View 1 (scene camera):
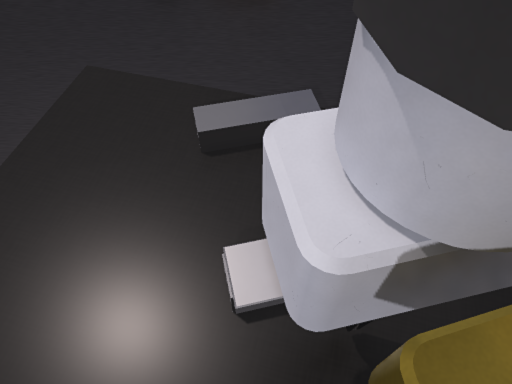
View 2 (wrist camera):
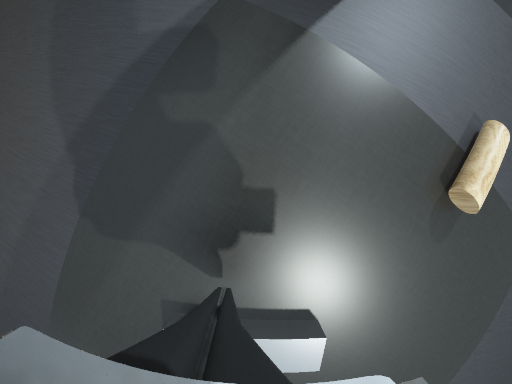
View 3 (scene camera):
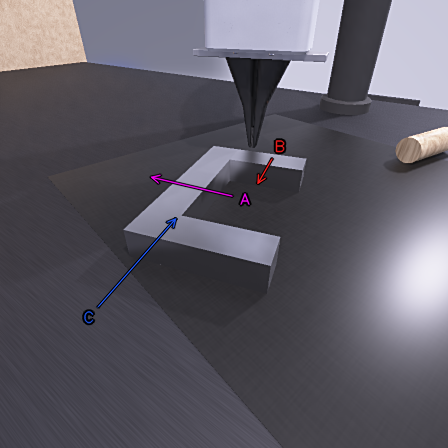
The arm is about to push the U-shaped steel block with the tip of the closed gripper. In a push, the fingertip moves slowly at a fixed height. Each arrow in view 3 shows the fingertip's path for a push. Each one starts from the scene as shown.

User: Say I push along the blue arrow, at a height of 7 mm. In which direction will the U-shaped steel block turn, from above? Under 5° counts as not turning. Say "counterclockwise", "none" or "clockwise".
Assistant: clockwise

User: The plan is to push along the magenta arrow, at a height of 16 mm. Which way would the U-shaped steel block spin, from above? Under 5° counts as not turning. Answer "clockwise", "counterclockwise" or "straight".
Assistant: straight
